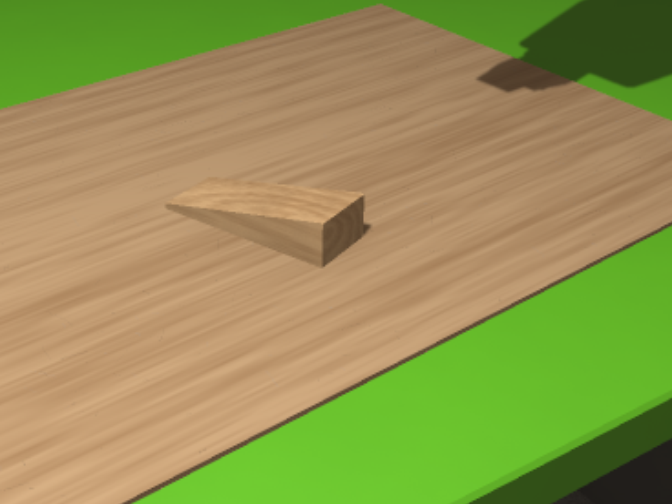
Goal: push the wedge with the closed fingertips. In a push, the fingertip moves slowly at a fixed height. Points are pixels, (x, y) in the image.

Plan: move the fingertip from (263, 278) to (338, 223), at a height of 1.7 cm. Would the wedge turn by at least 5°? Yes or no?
Yes
